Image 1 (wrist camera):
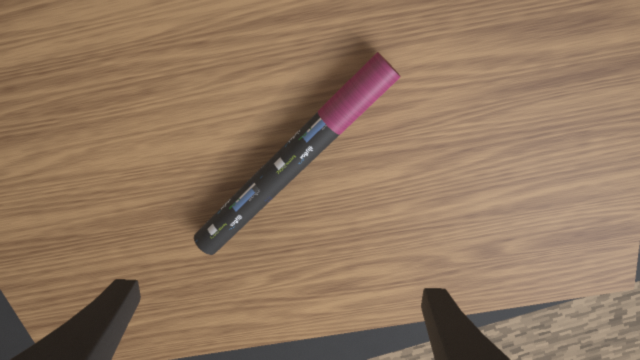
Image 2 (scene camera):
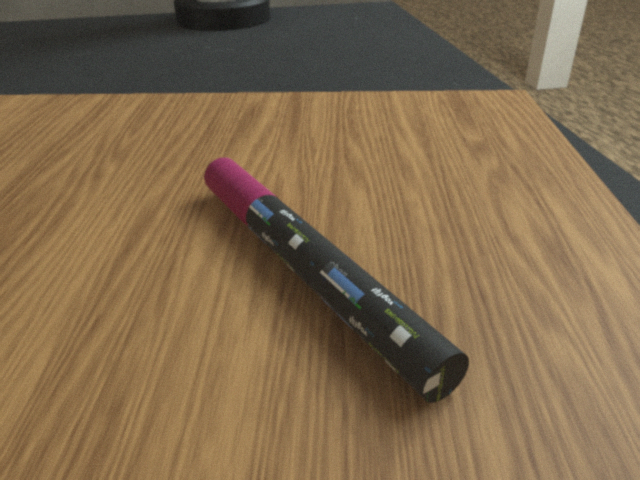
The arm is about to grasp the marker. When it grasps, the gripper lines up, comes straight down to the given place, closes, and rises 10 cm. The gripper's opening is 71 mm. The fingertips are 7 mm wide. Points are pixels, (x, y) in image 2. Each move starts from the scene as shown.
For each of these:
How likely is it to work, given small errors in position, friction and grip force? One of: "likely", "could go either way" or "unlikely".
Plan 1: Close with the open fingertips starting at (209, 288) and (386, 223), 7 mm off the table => likely
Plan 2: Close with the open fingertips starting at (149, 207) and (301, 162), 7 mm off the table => likely
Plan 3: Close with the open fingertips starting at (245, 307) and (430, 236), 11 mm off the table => could go either way
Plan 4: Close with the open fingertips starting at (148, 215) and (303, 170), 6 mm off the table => likely
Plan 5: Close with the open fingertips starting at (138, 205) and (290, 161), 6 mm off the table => likely
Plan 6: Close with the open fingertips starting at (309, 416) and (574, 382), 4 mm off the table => unlikely
